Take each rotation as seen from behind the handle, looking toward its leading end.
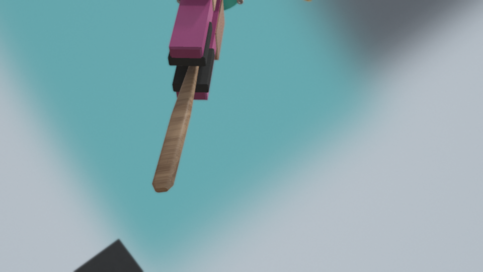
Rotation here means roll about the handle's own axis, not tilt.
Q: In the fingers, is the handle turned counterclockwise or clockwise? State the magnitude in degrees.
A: Clockwise, 16°
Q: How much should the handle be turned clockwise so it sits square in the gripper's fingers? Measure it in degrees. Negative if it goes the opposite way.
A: -16
